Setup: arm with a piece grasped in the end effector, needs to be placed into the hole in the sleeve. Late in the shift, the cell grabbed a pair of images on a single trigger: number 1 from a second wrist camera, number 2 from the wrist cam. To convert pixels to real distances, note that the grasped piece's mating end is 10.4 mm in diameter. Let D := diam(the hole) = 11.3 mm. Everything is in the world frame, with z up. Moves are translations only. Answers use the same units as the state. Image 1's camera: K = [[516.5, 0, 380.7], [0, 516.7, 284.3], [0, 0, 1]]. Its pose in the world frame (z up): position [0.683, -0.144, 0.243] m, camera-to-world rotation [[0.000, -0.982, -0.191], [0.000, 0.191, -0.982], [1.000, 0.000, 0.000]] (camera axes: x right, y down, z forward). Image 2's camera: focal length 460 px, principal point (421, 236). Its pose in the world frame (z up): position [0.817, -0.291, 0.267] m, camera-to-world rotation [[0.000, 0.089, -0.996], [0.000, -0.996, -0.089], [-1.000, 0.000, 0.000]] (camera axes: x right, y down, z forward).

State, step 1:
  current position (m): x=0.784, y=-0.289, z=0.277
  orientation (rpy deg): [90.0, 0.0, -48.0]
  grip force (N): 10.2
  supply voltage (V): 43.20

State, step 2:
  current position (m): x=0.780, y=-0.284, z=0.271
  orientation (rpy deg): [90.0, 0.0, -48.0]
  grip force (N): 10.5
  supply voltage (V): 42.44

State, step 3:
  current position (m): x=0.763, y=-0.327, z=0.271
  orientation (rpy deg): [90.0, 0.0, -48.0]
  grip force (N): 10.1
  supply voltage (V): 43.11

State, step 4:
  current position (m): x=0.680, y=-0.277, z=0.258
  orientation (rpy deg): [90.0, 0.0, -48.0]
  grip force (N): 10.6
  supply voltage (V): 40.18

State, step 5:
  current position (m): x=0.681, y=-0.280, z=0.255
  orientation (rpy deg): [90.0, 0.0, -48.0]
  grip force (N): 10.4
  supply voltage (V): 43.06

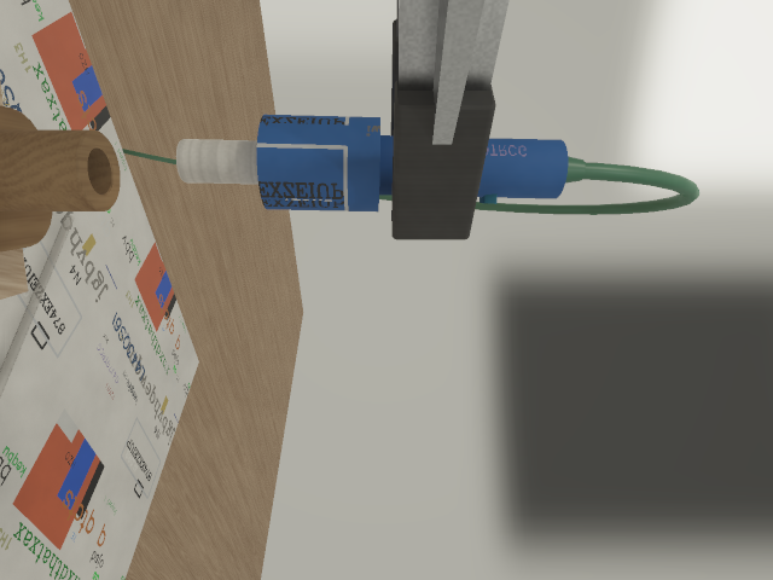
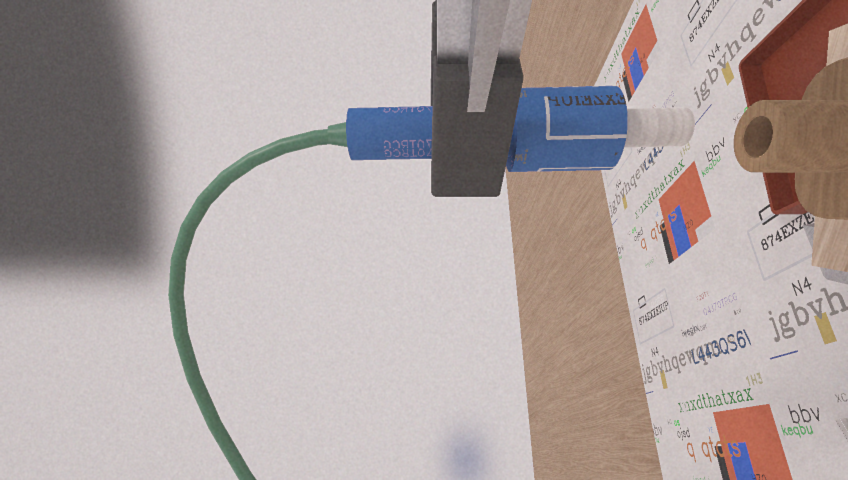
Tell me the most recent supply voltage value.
43.06 V
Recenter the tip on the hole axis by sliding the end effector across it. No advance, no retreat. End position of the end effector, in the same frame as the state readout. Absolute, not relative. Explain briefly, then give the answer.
Now at x=0.681, y=-0.280, z=0.255
Move by x=-0.002, y=-0.002, z=0.000
x: 0.681 - 0.002 = 0.679
y: -0.280 - 0.002 = -0.282
z: 0.255 + 0.000 = 0.255
=> x=0.679, y=-0.282, z=0.255
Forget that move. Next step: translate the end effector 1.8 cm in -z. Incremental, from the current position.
x=0.000, y=0.000, z=-0.018
